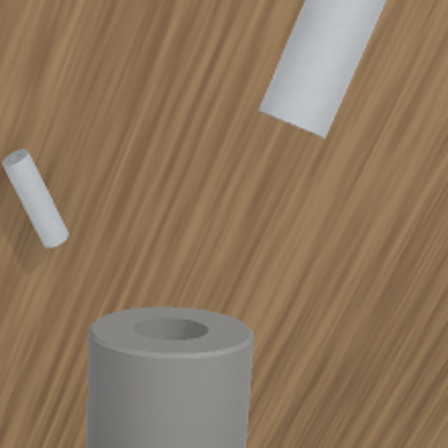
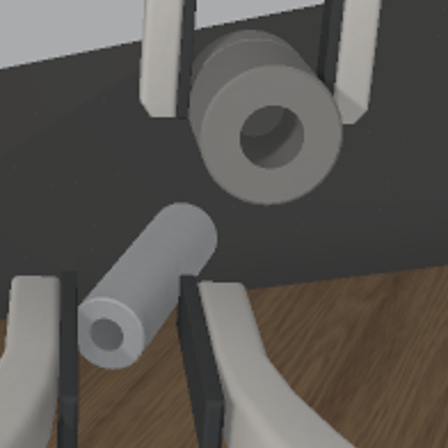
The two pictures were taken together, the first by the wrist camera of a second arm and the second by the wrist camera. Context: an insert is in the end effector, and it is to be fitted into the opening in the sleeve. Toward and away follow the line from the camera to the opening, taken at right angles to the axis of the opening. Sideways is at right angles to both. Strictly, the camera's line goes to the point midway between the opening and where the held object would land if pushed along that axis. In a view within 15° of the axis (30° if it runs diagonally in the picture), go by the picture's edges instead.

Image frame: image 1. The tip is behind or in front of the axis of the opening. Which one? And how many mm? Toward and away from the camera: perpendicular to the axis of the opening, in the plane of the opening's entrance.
7 mm behind

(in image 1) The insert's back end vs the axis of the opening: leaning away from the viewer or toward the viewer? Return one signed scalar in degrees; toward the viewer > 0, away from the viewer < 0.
-8

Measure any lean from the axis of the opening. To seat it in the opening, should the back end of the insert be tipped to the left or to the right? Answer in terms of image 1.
left

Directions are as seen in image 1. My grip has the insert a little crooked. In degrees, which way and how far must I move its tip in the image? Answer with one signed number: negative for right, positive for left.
-20°
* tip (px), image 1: [291, 124]
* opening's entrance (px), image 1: [170, 328]
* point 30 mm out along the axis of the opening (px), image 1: [184, 19]
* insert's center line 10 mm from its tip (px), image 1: [334, 26]
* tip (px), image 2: [184, 235]
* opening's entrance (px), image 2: [272, 137]
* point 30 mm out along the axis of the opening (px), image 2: [314, 212]
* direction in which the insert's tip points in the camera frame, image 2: [0.36, -0.40, 0.84]
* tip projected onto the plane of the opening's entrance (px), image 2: [170, 183]
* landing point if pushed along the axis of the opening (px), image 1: [276, 313]
